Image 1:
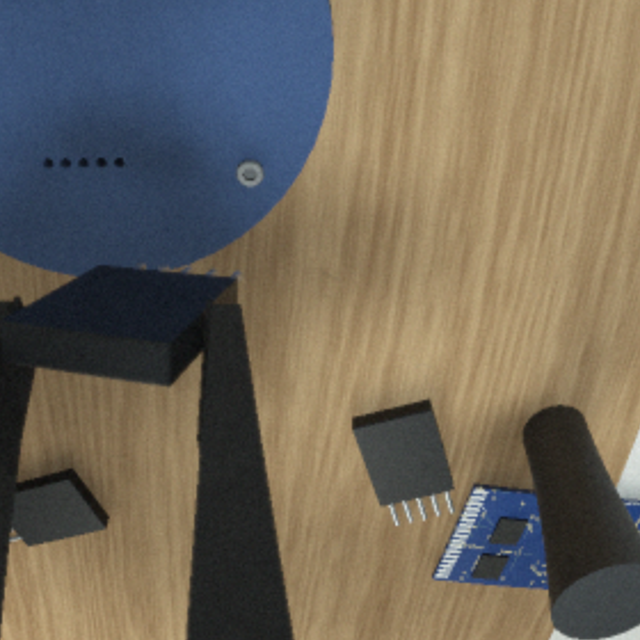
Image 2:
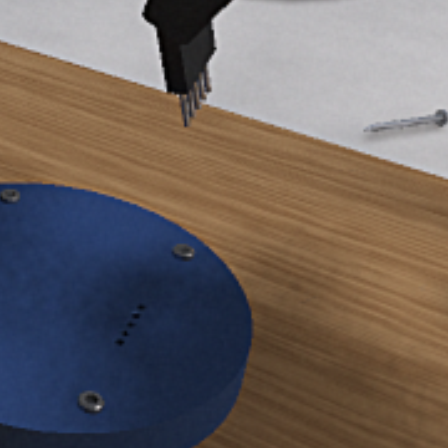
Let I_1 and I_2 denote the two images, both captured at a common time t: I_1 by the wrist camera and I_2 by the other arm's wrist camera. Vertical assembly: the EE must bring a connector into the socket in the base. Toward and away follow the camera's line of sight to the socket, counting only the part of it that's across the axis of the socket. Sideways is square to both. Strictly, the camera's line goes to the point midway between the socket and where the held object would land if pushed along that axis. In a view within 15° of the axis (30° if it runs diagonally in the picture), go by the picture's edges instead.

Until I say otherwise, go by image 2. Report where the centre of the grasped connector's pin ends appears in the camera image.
[198, 108]
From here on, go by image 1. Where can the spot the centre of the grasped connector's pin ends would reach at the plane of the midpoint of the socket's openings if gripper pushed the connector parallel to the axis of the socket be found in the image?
[223, 163]
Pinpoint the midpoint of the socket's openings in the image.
[83, 162]
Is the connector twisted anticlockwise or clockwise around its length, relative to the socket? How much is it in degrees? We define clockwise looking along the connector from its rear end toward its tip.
Clockwise, 1.5 degrees
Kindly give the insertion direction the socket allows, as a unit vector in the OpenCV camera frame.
[0.05, -0.39, 0.92]
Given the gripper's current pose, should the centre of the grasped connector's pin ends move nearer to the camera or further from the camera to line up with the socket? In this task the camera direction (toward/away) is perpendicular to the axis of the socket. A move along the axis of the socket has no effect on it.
Further
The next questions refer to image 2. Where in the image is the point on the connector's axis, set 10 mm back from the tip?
[191, 68]
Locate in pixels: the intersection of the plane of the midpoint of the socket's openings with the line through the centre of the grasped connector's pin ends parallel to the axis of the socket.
[169, 262]
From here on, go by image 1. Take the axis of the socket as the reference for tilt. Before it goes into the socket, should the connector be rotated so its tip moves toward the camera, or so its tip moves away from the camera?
It should be rotated so its tip moves toward the camera.
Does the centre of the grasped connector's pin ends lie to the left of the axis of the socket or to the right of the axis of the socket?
Right
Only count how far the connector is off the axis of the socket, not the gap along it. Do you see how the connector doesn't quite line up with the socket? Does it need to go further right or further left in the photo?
It needs to go further left.
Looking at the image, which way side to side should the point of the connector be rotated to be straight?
Left
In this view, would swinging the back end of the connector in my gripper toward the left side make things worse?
Yes
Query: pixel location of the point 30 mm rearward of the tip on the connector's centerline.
[101, 338]
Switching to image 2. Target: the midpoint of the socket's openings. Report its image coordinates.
[130, 323]
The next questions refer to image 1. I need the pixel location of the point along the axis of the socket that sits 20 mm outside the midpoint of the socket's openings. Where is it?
[51, 206]
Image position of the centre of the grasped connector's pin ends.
[189, 271]
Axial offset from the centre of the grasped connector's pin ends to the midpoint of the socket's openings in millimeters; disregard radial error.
41.3 mm
